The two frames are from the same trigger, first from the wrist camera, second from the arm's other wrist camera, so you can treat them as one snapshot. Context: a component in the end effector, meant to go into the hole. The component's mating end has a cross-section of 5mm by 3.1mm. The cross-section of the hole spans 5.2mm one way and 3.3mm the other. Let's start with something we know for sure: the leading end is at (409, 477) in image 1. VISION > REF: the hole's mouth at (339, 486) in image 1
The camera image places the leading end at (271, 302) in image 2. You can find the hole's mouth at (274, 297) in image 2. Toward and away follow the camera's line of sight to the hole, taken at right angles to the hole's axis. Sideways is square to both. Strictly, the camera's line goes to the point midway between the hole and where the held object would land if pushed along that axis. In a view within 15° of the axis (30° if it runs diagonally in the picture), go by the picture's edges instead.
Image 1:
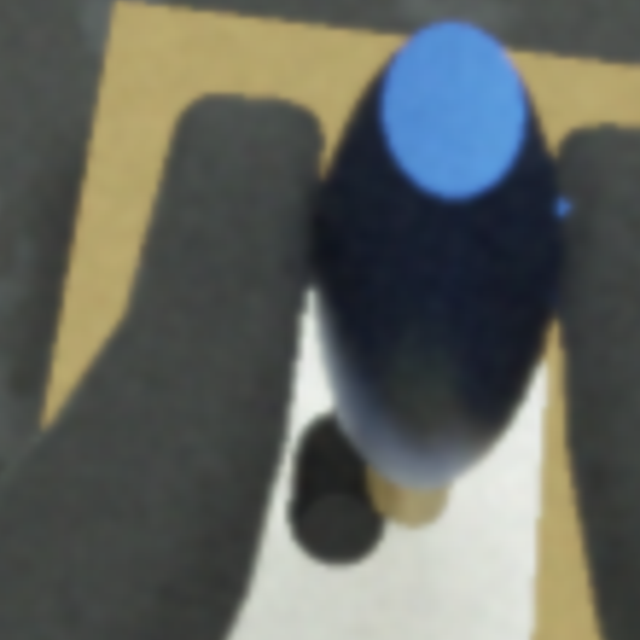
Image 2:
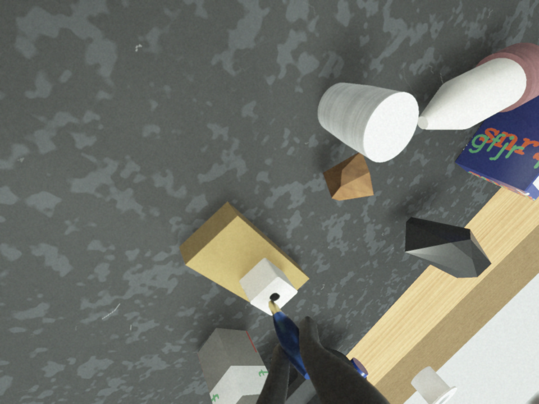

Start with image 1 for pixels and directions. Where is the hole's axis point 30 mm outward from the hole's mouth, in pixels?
(354, 76)
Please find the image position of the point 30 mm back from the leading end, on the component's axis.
(451, 127)
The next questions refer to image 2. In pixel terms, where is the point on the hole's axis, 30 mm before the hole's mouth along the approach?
(317, 364)
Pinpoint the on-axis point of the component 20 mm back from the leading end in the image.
(294, 344)
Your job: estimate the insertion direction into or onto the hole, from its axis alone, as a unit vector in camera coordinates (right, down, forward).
[-0.44, -0.48, 0.75]
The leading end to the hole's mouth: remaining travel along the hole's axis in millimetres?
0.2 mm
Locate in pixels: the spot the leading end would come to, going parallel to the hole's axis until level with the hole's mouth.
(270, 301)
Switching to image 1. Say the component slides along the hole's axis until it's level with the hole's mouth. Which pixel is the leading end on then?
(409, 480)
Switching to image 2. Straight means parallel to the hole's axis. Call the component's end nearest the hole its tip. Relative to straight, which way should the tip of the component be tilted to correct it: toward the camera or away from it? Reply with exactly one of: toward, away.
toward
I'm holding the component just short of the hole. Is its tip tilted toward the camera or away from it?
Away from the camera.
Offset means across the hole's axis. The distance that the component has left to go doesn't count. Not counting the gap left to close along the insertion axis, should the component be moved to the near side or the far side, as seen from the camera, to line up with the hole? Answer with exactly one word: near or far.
near
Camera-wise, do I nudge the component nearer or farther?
nearer
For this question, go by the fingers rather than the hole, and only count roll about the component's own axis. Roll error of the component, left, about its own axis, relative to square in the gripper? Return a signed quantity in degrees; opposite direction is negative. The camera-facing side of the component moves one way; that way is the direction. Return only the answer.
0
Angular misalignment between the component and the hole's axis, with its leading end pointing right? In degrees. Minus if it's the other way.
2
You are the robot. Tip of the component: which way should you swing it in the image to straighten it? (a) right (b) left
b
